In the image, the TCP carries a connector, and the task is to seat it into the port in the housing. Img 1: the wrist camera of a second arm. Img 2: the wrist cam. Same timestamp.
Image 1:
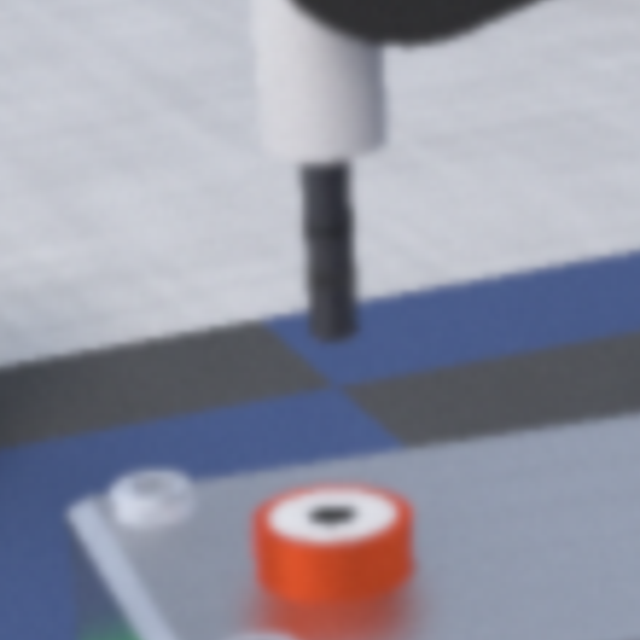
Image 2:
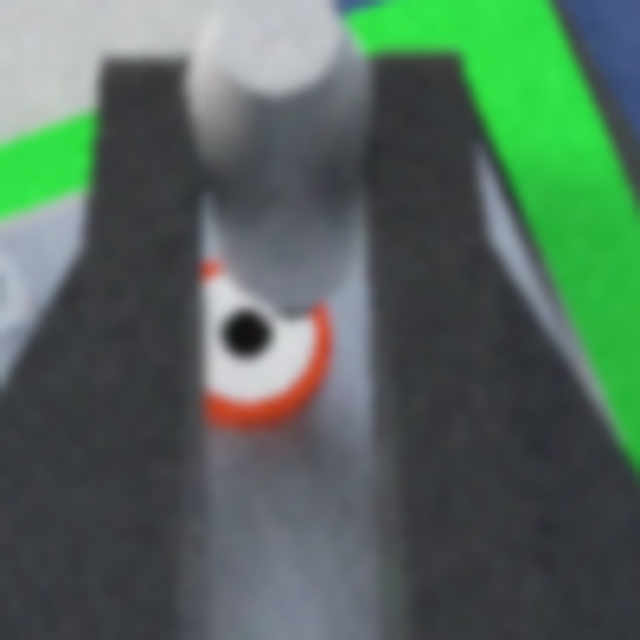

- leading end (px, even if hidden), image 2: [292, 296]
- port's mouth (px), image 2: [246, 334]
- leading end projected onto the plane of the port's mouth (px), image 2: [293, 340]
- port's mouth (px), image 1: [332, 515]
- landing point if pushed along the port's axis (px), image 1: [342, 498]
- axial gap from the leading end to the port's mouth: 12 mm
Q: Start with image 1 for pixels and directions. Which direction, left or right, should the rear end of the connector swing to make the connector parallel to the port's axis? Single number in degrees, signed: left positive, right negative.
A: -0.3
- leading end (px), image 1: [334, 337]
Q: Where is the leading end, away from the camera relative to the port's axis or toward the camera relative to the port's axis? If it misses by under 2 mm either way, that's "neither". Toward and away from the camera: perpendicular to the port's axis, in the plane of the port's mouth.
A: away
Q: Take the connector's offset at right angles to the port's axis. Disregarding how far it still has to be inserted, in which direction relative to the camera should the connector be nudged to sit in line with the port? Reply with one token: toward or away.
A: toward
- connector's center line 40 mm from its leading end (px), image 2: [280, 96]
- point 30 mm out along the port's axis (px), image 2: [236, 212]
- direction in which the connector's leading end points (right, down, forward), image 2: [0.02, 0.29, 0.96]
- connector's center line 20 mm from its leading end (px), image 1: [319, 54]
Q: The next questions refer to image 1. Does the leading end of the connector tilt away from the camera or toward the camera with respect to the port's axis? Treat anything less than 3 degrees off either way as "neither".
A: neither
